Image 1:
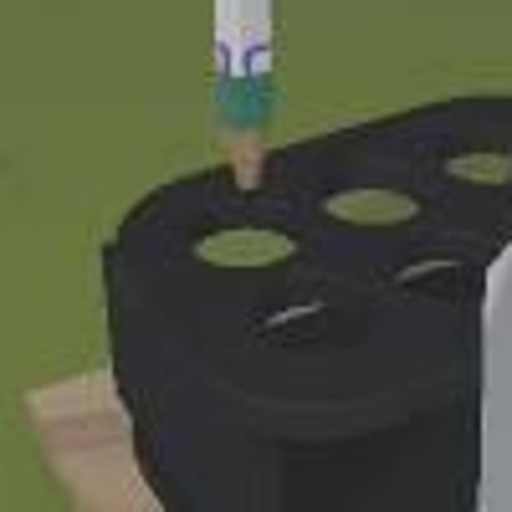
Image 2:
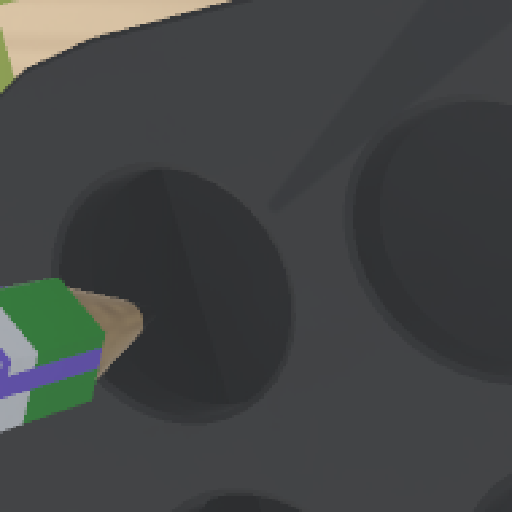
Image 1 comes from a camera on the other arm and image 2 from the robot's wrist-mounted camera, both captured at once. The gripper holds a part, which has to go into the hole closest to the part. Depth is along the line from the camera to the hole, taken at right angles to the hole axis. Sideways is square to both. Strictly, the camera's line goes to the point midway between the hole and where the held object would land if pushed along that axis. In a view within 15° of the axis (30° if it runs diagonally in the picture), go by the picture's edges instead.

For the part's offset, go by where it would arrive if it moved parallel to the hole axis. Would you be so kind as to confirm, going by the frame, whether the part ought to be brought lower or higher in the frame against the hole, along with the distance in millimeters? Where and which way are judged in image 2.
Higher, 0.9 mm
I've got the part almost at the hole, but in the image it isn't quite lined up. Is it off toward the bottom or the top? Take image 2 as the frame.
bottom
